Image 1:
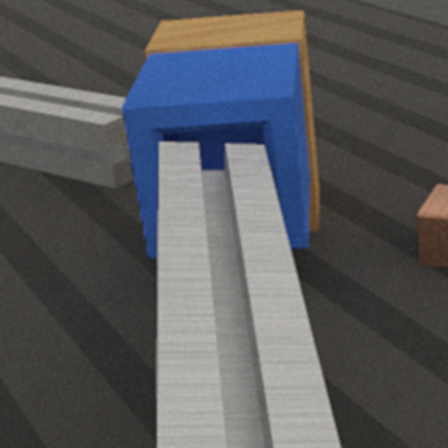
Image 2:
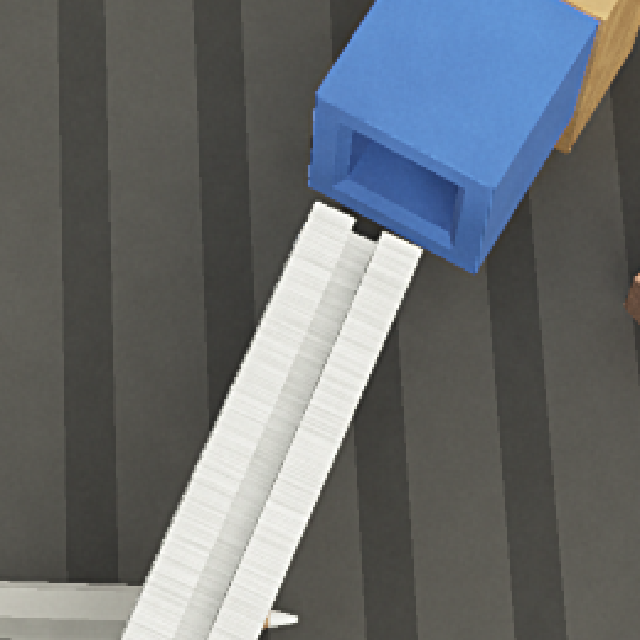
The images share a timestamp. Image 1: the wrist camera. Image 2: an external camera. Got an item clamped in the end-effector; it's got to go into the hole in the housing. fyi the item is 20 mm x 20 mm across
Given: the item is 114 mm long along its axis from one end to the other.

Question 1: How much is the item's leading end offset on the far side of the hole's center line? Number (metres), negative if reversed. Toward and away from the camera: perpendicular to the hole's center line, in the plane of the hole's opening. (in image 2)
-0.0044

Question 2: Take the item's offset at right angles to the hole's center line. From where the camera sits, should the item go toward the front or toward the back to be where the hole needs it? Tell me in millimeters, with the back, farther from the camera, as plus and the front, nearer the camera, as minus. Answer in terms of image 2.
+4.4 mm

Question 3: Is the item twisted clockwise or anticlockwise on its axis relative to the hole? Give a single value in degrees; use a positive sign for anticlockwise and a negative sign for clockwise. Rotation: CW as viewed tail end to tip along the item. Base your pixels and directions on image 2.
-9

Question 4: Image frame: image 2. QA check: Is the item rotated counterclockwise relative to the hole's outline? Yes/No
No
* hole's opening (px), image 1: (217, 180)
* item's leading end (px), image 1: (210, 191)
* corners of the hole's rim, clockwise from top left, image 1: (160, 137), (262, 130), (272, 222), (175, 228)
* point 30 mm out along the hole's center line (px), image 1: (202, 245)
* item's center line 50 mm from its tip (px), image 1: (224, 323)
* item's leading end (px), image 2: (357, 246)
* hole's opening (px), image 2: (396, 187)
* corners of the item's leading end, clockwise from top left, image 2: (316, 200), (422, 249), (397, 289), (294, 243)
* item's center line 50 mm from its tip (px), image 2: (248, 496)
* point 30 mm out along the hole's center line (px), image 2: (312, 321)
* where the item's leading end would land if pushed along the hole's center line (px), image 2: (400, 178)
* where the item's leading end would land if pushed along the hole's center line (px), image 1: (217, 161)
